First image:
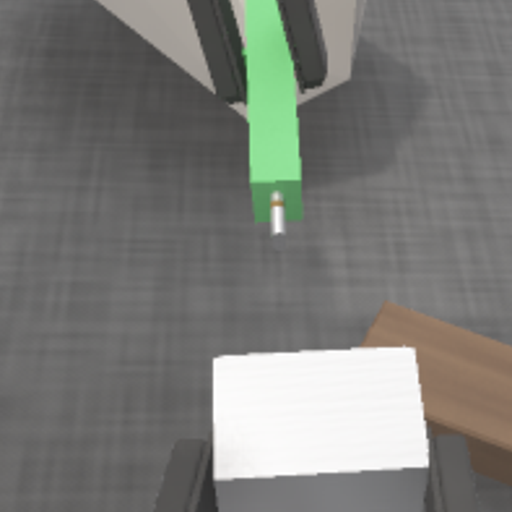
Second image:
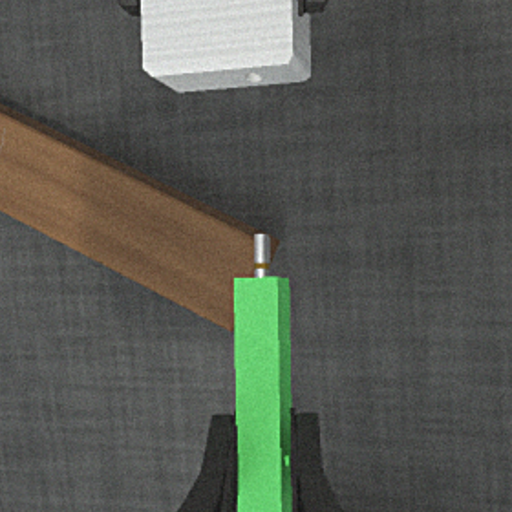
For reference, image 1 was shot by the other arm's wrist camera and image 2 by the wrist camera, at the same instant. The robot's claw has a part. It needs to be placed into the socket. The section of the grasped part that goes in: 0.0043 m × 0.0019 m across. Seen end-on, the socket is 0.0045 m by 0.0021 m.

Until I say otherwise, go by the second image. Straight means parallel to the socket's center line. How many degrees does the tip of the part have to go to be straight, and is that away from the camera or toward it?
2°, toward the camera

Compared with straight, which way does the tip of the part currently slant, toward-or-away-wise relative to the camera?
Away from the camera

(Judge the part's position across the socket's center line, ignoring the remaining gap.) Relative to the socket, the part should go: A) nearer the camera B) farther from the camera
A

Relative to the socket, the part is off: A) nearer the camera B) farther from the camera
B

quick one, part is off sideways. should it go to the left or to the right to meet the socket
to the left

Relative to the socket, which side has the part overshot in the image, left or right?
Right
